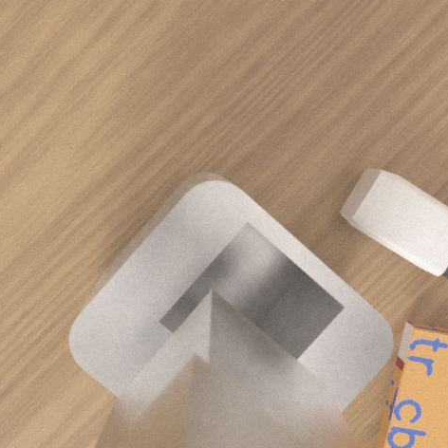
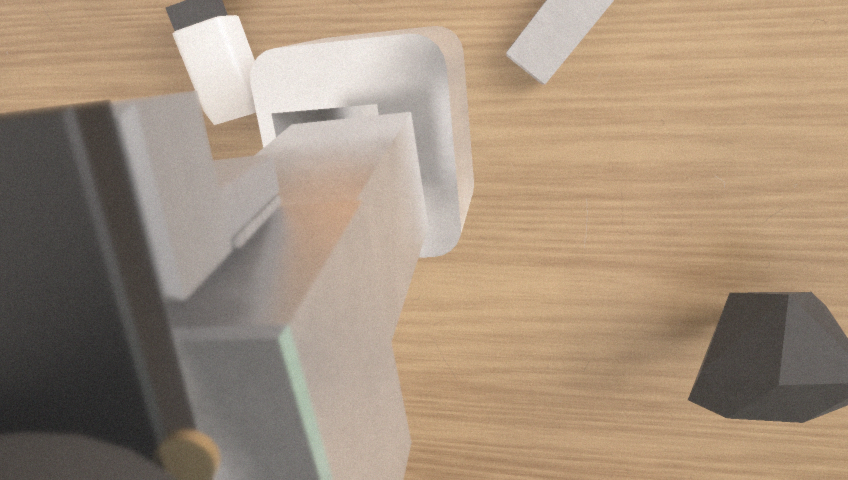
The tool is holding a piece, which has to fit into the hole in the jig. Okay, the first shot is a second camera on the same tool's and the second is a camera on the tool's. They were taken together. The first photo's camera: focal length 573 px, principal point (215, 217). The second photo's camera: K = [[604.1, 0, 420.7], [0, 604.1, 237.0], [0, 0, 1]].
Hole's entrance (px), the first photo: (252, 314)
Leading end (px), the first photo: (220, 393)
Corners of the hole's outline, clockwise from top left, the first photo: (247, 221), (344, 307), (257, 403), (158, 321)
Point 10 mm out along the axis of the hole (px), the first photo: (258, 326)
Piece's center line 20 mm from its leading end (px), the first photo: (221, 431)
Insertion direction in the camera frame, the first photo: [-0.07, -0.13, 0.99]
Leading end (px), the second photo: (361, 176)
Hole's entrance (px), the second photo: (332, 163)
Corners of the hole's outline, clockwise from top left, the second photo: (271, 113), (377, 104), (391, 211), (291, 216)
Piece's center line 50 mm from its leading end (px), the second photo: (306, 260)
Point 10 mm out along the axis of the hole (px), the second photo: (322, 171)
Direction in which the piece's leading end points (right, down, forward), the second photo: [0.15, -0.45, 0.88]
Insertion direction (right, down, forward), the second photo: [0.16, -0.37, 0.92]
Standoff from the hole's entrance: 21.1 mm
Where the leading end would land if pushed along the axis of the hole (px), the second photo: (378, 158)
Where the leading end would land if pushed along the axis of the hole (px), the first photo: (214, 359)
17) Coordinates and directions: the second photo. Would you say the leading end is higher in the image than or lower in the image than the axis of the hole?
Higher
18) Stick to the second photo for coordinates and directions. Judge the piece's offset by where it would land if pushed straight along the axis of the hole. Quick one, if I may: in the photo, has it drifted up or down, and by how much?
Up, 2.2 mm
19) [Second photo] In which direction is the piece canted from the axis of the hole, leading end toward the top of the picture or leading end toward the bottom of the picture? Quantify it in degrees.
Up, 5°
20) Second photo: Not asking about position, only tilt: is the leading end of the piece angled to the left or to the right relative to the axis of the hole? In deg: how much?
Left, 1°
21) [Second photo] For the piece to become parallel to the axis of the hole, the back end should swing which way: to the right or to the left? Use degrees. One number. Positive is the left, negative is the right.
1
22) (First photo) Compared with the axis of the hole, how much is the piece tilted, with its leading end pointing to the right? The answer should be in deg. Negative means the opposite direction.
3
